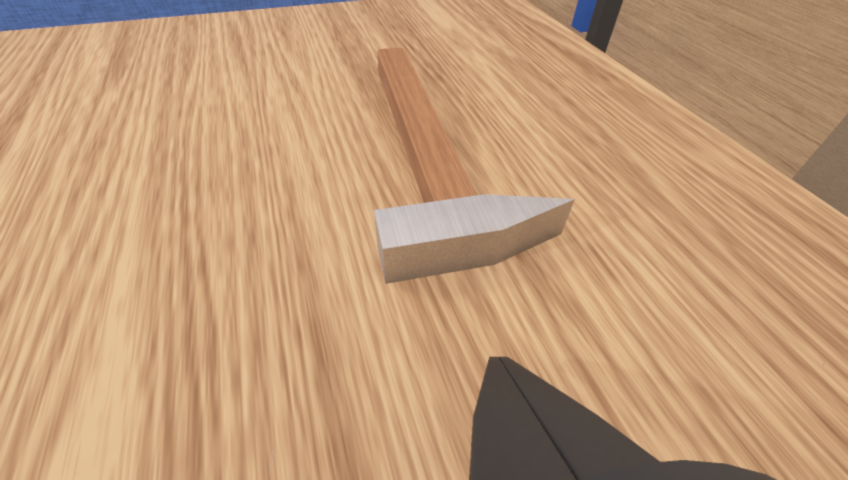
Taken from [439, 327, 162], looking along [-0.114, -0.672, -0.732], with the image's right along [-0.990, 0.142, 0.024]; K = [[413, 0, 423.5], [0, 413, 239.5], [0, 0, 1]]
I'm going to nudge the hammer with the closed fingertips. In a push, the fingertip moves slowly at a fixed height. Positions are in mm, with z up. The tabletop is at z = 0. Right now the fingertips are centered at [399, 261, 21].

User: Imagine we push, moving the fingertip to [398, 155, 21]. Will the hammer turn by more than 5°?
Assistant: No.
